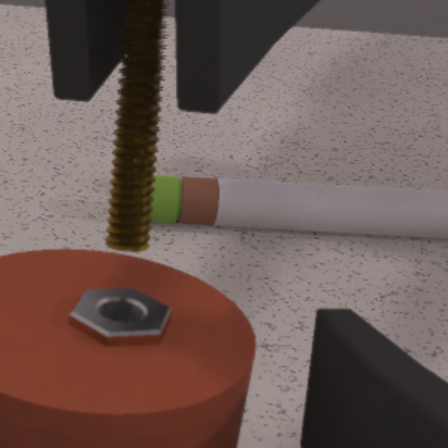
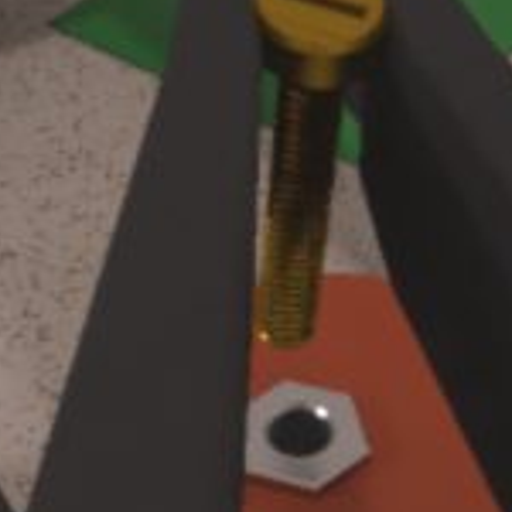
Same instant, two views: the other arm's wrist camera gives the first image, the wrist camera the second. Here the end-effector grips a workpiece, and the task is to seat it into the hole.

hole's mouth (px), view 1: [121, 309]
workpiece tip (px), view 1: [127, 246]
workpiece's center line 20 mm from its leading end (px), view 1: [139, 91]
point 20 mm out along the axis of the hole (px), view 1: [138, 174]
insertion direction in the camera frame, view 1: [-0.03, 0.88, 0.48]
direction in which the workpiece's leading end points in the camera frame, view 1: [-0.03, 0.95, 0.31]
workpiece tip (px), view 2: [285, 326]
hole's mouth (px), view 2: [299, 429]
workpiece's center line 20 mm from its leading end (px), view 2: [300, 187]
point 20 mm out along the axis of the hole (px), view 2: [291, 275]
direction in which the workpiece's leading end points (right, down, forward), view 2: [0.00, 0.76, 0.65]
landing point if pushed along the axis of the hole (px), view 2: [290, 408]
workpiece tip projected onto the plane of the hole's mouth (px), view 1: [118, 319]

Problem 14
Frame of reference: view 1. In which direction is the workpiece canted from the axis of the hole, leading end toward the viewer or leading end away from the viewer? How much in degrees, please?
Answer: 11° toward

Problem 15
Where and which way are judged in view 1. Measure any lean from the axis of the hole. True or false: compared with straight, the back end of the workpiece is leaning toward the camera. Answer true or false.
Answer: false

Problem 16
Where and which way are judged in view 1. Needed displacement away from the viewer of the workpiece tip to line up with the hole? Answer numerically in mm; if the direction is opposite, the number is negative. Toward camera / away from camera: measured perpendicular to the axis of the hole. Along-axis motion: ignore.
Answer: 3

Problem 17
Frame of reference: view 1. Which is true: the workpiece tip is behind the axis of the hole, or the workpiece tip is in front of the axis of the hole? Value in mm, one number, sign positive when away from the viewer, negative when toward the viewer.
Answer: -3

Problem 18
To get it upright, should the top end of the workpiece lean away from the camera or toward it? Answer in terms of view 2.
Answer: away

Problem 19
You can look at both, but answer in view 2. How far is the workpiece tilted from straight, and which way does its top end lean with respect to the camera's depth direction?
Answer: 9 degrees, top end toward the camera

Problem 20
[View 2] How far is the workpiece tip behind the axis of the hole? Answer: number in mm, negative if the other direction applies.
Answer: 3
